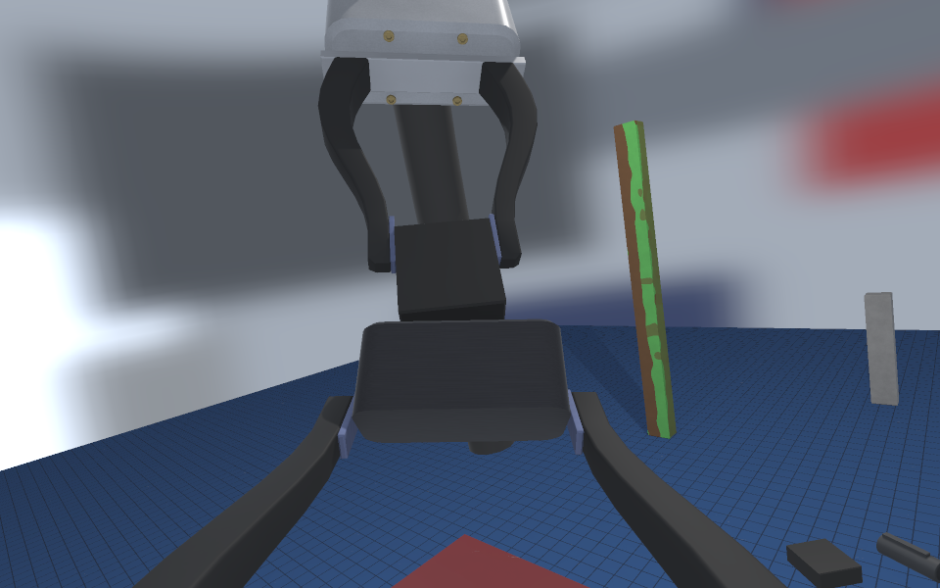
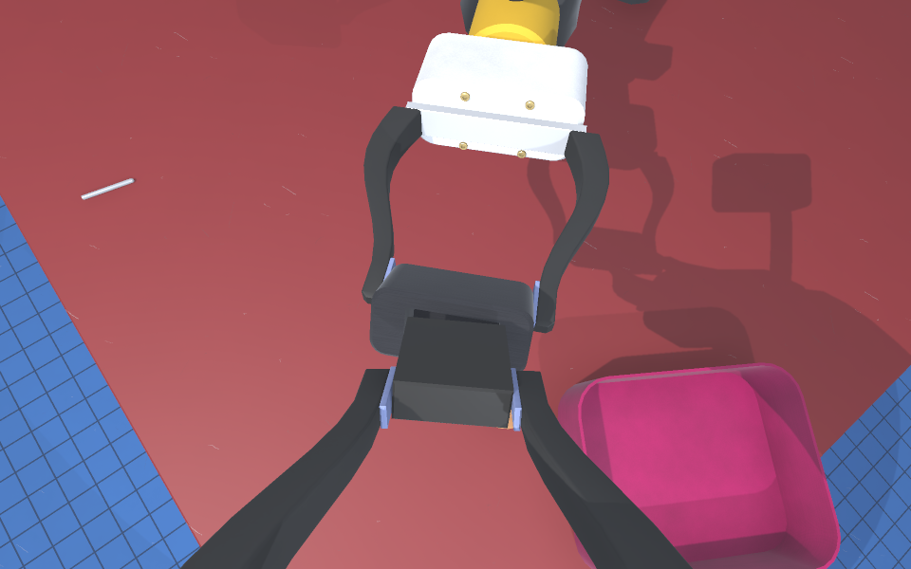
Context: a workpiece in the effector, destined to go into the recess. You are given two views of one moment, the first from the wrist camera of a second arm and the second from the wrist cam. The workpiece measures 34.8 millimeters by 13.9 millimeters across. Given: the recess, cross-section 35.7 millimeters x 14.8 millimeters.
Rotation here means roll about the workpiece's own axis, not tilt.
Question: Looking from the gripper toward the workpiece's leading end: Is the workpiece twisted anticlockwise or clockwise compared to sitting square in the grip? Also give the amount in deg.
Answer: Clockwise, 5°

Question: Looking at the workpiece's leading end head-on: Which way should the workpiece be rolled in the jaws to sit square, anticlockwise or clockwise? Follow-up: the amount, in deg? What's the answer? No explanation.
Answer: Clockwise, 5°

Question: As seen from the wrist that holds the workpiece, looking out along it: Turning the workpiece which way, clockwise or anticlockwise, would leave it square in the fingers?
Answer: Anticlockwise
